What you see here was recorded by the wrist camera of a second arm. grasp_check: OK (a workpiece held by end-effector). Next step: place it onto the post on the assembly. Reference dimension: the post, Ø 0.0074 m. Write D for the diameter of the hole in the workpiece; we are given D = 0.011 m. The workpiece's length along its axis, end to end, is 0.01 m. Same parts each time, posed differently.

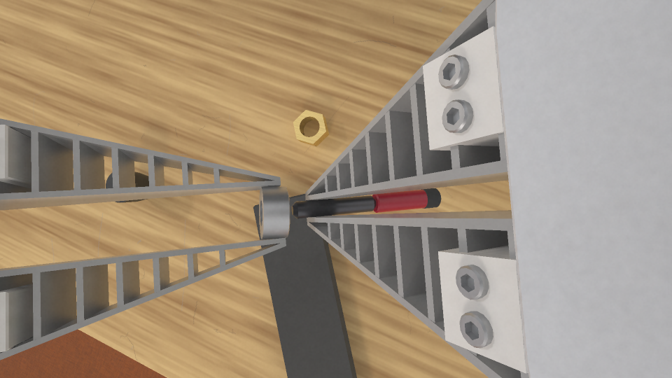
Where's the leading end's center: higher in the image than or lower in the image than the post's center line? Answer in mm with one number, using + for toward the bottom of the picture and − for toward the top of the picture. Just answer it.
0.5

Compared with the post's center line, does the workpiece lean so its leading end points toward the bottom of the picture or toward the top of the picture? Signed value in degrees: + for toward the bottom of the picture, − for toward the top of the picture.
4
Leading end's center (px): (286, 212)

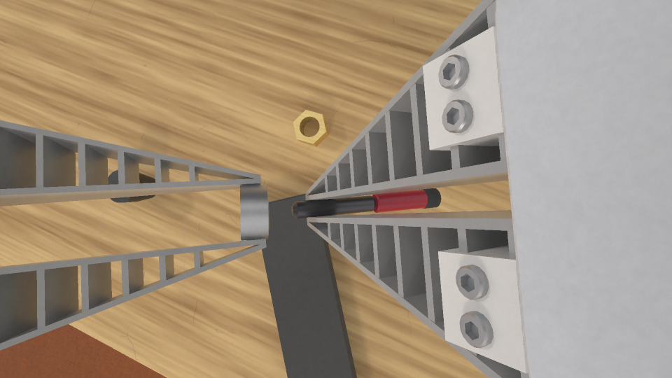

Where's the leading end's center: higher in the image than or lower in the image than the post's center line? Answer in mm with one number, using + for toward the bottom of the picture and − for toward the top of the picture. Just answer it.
-0.4

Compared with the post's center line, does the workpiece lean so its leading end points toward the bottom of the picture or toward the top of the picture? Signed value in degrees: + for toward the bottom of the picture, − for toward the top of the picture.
3
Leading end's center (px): (267, 211)

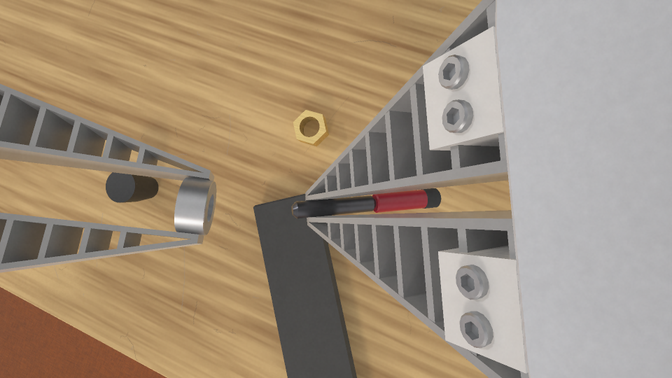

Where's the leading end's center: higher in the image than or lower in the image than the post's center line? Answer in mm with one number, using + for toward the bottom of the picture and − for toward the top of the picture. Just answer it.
-3.8

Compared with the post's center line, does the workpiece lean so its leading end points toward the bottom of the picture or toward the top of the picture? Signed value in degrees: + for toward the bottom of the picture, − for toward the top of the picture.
12
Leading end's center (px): (210, 208)

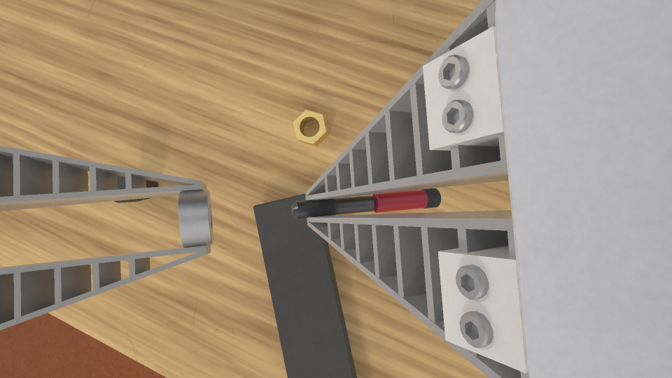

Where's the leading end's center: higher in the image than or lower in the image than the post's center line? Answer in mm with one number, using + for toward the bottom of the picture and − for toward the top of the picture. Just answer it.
-0.2

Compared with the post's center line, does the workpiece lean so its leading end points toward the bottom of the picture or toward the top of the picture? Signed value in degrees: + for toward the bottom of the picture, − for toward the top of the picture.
0
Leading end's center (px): (211, 217)

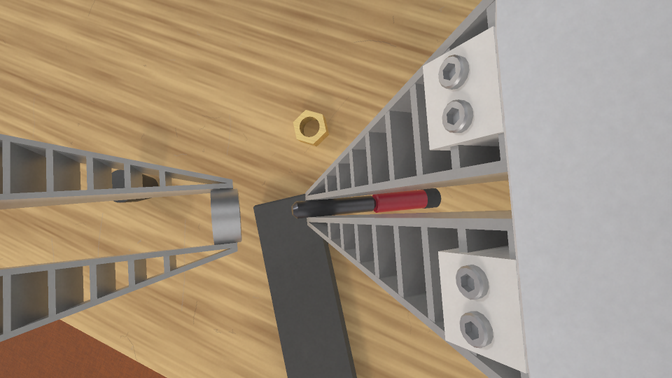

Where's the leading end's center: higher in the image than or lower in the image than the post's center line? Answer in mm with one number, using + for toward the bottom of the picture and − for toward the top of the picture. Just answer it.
0.0

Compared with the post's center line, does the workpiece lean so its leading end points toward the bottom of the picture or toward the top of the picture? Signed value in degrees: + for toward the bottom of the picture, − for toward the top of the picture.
0
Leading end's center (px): (239, 215)

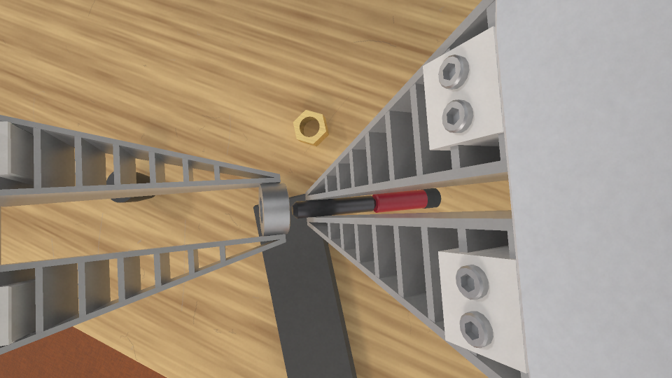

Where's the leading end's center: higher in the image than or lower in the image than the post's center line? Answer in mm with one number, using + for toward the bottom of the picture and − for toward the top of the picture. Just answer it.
-1.1

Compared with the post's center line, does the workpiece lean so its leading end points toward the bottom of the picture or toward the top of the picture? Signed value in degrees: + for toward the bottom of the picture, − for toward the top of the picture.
1
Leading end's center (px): (285, 208)

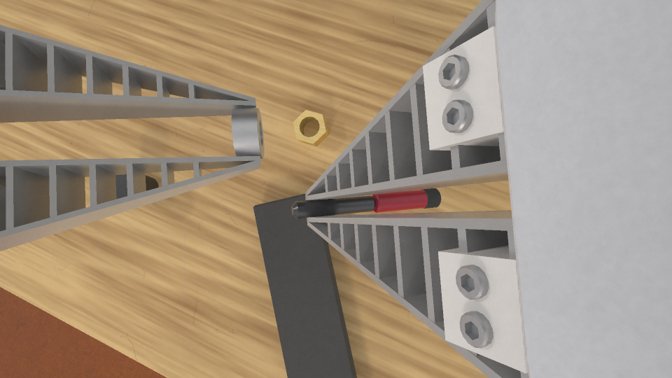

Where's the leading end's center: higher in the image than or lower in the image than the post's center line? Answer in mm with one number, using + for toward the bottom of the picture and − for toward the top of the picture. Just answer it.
-33.3
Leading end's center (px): (261, 133)
